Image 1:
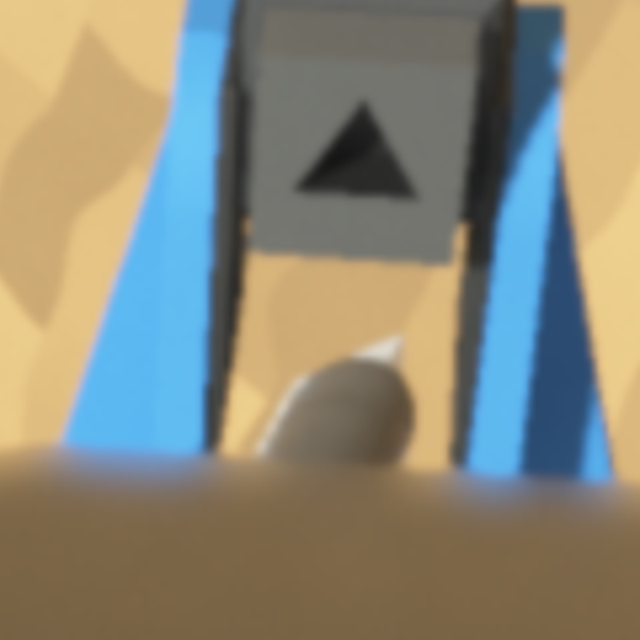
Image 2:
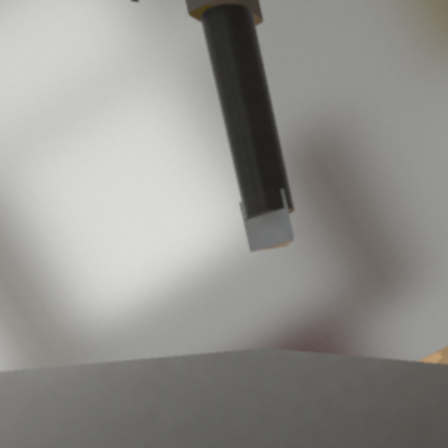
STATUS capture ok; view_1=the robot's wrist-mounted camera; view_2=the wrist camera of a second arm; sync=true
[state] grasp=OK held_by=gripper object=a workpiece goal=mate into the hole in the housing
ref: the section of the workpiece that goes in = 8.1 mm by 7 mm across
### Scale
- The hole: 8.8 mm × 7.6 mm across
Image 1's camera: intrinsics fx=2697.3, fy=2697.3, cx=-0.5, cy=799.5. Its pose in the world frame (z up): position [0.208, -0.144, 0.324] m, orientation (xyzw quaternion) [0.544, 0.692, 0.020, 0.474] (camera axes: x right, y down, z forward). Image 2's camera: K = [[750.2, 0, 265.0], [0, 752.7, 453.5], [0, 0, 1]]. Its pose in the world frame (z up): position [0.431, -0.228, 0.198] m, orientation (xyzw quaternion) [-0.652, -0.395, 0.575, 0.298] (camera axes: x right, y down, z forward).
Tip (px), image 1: (368, 385)
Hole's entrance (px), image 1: (358, 164)
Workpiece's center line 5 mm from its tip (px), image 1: (345, 430)
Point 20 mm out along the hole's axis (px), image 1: (340, 345)
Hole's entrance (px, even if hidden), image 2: (265, 387)
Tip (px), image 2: (277, 246)
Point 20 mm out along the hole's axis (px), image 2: (265, 268)
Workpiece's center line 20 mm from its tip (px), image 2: (250, 121)
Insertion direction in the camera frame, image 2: [0.00, 0.97, 0.23]
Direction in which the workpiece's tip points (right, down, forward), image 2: [0.22, 0.96, 0.17]
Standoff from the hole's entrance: 23.6 mm
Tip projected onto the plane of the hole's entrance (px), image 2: (276, 387)
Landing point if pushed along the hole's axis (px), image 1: (387, 169)
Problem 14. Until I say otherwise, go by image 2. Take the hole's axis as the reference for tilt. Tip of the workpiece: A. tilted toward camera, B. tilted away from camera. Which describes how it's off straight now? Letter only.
A
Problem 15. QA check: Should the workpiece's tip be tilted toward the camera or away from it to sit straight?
The tip should be tilted 3.2° away from the camera.
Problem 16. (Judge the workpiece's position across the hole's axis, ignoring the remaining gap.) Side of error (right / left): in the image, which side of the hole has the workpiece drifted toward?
Right
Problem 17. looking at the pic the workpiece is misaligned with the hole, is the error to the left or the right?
to the right
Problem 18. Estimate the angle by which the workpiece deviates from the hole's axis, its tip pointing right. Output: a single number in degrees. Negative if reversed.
12.9
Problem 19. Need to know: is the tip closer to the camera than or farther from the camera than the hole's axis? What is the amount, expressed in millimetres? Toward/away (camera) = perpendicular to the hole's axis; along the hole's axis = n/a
0.2 mm closer
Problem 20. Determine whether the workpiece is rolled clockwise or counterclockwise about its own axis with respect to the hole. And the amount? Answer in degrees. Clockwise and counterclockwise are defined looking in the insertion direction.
22.2° clockwise
